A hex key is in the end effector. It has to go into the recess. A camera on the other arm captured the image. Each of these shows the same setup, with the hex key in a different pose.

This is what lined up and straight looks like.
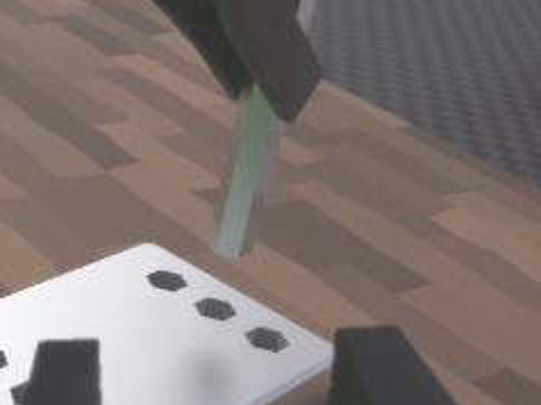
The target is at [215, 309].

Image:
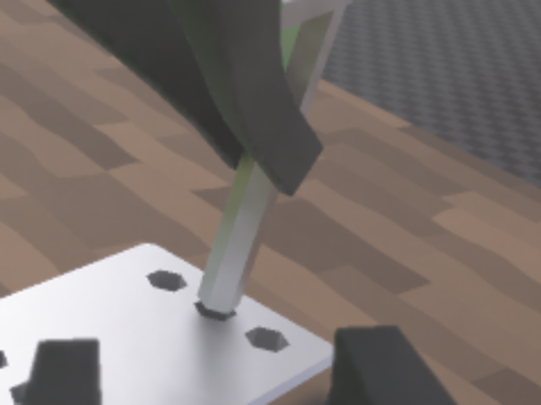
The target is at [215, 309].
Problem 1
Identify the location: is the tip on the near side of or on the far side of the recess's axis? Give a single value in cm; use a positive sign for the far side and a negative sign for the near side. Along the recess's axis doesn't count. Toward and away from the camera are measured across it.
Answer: 0.01
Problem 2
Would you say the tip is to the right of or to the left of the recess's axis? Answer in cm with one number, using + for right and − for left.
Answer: 0.01
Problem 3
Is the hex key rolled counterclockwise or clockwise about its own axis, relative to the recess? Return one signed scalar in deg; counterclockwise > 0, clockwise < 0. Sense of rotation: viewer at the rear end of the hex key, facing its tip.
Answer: 7.9
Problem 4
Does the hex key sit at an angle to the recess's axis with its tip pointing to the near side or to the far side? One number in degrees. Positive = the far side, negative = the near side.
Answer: 3.0
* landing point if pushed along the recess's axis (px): [215, 308]

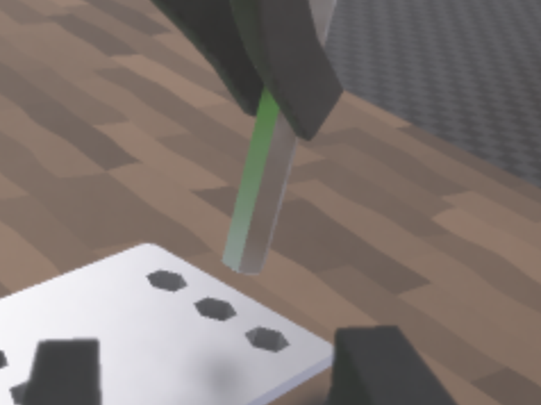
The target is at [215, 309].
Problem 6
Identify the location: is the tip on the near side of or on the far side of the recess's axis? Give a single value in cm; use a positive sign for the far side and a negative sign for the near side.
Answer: -0.19
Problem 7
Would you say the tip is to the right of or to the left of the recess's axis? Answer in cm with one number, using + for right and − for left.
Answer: 0.32
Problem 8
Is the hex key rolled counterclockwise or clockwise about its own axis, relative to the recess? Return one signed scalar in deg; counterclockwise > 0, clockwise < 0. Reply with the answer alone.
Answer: 22.9
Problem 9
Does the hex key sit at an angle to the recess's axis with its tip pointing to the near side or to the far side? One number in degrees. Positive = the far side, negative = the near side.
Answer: 0.3
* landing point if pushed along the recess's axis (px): [230, 317]

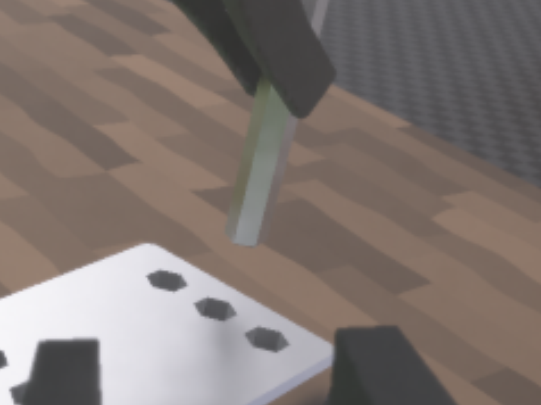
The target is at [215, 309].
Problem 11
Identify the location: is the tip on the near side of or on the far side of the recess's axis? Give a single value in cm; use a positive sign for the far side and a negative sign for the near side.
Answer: 1.17
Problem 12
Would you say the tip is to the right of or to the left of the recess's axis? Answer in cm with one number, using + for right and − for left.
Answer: 0.24
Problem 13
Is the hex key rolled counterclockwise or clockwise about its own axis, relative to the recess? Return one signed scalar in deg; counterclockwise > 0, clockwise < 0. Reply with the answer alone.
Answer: 5.5
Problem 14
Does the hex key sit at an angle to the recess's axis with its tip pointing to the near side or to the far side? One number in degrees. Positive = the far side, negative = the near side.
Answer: 0.0
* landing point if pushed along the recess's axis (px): [233, 283]

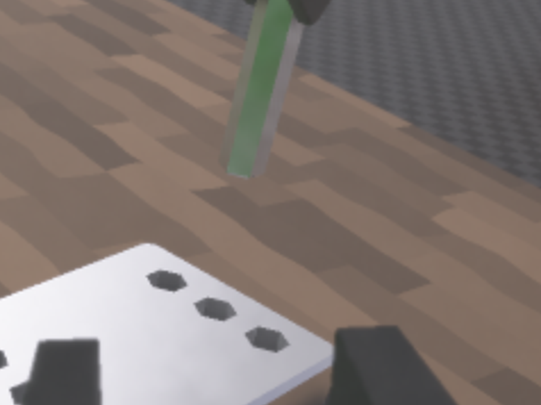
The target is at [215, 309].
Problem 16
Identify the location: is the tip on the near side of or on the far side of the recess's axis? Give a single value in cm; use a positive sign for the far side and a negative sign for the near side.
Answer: 0.02
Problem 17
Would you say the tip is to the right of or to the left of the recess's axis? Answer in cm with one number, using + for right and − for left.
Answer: -0.13
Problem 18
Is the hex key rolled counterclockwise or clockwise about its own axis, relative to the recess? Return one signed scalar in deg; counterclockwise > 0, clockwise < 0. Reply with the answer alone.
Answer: 0.0
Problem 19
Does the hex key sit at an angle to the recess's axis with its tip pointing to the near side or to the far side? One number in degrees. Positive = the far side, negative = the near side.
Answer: -1.9
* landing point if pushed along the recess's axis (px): [208, 307]

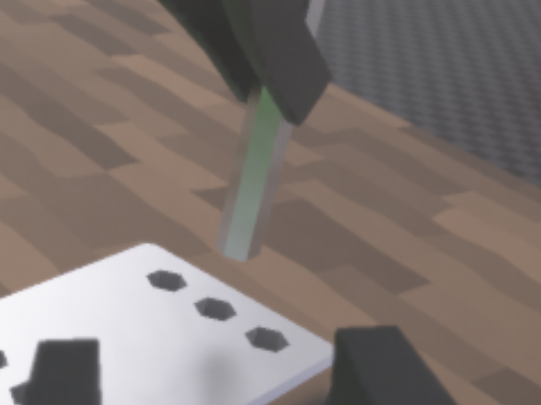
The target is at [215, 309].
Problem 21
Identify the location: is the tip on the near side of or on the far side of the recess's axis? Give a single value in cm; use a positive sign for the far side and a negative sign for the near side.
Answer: 0.08
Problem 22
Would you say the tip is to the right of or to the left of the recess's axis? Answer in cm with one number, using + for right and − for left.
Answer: 0.15
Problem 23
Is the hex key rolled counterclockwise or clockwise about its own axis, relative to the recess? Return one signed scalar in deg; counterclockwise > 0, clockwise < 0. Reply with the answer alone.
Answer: 0.0
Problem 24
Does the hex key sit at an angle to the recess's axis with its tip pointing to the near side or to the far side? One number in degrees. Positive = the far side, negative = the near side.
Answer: 0.0
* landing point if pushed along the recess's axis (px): [223, 308]

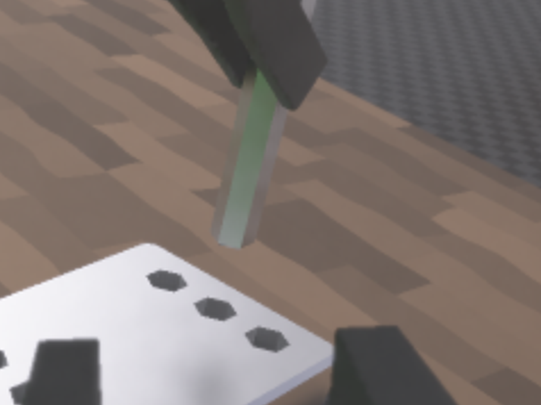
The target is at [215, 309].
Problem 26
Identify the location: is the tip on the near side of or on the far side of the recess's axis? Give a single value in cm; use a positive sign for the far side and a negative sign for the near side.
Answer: 0.00
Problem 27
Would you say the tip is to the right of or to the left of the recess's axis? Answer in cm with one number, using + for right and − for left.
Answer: 0.00
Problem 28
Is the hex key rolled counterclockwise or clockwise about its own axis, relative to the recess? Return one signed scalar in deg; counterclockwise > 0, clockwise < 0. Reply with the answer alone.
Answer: 0.6
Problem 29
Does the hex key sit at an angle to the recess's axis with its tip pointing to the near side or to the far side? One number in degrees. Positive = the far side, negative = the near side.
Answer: -0.7
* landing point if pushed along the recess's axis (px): [215, 308]

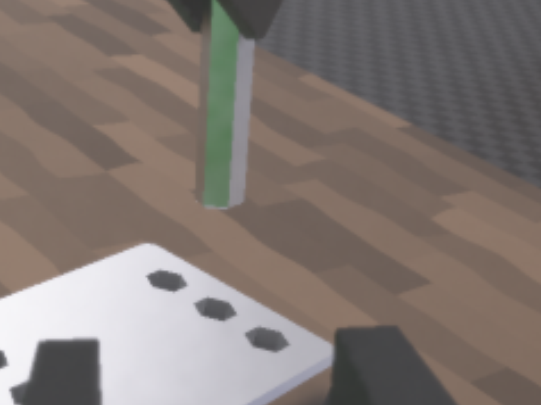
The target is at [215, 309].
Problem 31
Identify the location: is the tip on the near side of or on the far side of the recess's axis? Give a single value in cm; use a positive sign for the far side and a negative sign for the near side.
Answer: -1.08
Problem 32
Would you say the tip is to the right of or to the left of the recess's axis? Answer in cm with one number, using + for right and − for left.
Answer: -0.36
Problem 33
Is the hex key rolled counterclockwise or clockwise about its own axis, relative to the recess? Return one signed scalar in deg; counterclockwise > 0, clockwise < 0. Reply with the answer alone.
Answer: -0.3
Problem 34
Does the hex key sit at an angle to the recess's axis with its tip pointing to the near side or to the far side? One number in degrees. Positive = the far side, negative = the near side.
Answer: -6.8
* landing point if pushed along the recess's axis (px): [190, 333]
